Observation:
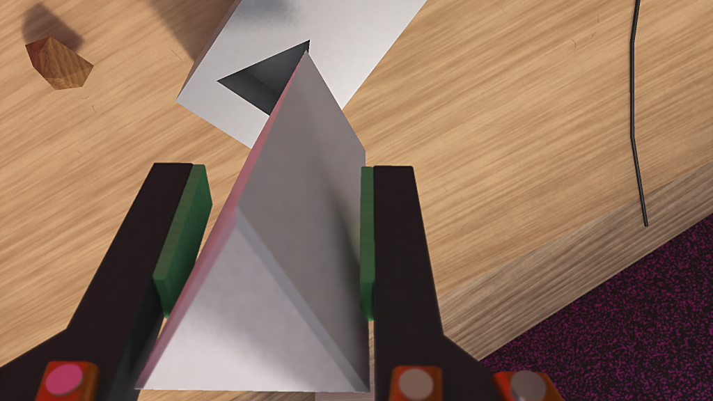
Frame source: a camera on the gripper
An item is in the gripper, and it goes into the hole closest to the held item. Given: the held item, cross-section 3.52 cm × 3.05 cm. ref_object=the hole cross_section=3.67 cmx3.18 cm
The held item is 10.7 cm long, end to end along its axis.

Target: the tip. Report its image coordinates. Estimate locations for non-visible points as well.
(308, 116)
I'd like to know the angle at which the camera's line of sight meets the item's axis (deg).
17°
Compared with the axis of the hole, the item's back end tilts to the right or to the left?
left
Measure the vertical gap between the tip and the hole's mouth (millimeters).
40.5 mm
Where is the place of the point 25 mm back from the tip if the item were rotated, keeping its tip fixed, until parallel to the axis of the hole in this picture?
(311, 149)
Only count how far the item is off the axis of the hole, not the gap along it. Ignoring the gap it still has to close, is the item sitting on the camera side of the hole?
Yes
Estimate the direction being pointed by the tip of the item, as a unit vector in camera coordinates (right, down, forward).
[0.01, -0.42, 0.91]
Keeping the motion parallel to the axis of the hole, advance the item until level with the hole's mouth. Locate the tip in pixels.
(303, 78)
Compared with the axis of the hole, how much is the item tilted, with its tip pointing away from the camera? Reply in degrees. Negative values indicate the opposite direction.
+3
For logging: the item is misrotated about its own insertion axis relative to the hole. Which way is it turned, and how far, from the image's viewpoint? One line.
counterclockwise 37 degrees
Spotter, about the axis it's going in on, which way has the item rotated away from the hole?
Counterclockwise
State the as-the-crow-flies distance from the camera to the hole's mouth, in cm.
22.1 cm
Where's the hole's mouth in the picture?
(275, 86)
